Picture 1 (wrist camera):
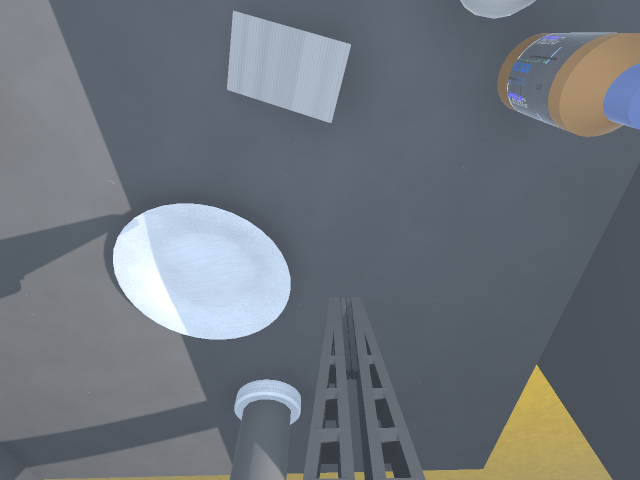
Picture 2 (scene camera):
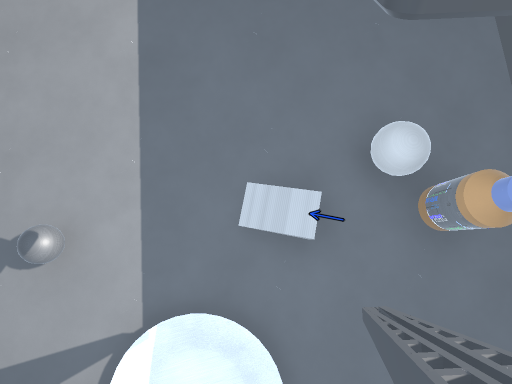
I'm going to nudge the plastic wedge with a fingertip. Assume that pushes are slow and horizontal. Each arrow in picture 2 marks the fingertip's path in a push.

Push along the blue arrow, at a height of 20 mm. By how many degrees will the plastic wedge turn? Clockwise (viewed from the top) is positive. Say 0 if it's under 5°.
0

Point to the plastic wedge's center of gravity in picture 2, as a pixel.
[288, 211]
